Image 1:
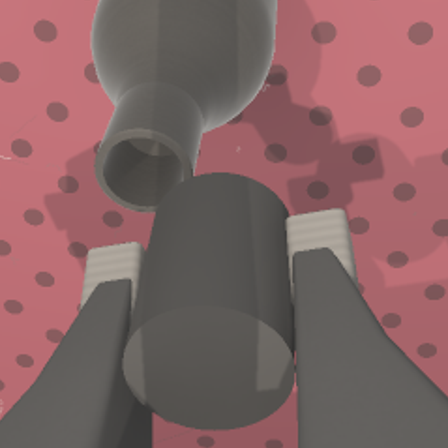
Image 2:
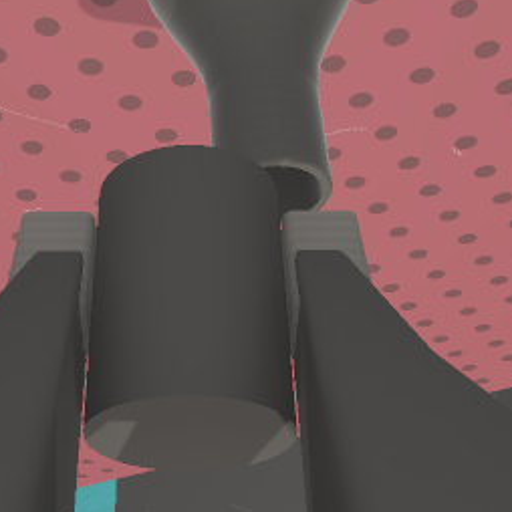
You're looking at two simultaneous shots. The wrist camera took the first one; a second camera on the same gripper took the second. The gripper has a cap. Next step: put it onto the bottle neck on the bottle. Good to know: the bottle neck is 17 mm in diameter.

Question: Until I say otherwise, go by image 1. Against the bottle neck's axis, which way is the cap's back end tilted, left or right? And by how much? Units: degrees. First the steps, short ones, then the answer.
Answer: Leading end at (222, 229)
30 mm back along its center line: (209, 365)
If it were straight, that would be at (204, 365)
The difference has a component of 4.5 px right
At about 7.5 px/mm, that's 4.5 / 7.5 = 0.6 mm
Its back end leans asin(0.6 / 30) = 1° that way, so its leading end points left
Final answer: Right, 1°
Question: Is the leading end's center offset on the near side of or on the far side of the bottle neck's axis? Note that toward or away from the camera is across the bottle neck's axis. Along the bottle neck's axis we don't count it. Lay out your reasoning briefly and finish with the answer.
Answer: Image 1: leading end at (222, 229), bottle neck at (143, 173)
Image 2: leading end at (188, 198), bottle neck at (273, 194)
Let g be the gap along the axis, d the offset away from image 1's camera, and s the offset to the right in image 1
s ≈ 15.0 mm
In image 1 it looks 5.2 mm out along the axis: 0.57 g + 0.82 d - 0.08 s = 5.2
In image 2 it looks -0.6 mm out along the axis: 0.83 g - 0.47 d - 0.3 s = -0.6
Solving: g = 6.5 mm, d = 3.3 mm
Final answer: Far side
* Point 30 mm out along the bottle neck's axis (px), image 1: (107, 291)
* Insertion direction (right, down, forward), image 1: [0.08, -0.51, 0.86]
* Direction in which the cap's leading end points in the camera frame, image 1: [0.06, -0.50, 0.86]
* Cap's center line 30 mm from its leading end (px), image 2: (189, 427)
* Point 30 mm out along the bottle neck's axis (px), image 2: (294, 399)
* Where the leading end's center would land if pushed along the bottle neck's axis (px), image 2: (187, 157)
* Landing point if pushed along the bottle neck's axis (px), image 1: (225, 206)
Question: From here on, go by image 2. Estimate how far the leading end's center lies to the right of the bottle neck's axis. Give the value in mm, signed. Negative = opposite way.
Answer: -11.4
